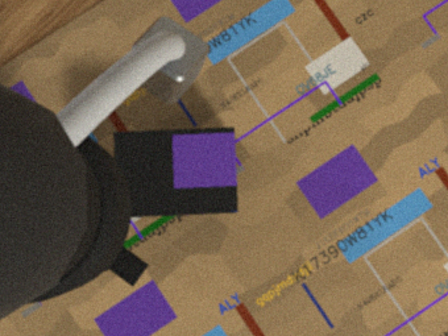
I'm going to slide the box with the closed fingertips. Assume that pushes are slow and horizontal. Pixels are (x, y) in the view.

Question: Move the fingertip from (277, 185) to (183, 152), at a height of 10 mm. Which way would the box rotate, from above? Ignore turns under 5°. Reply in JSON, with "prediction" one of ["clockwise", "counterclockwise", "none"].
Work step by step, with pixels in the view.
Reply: In the view, it goes mostly left.
The center of mass is at (177, 174).
The push's line passes above the center of mass.
Pushing left, above the center of mass, turns it counterclockwise.
Answer: {"prediction": "counterclockwise"}
